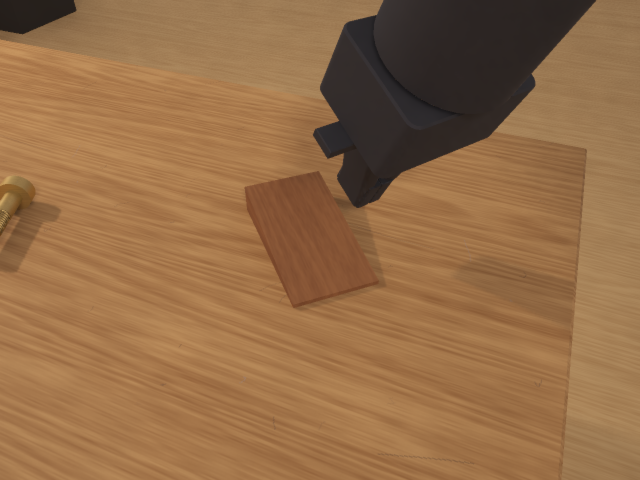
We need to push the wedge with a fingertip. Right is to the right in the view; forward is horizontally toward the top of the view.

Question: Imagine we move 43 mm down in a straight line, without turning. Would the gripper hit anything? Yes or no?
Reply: Yes
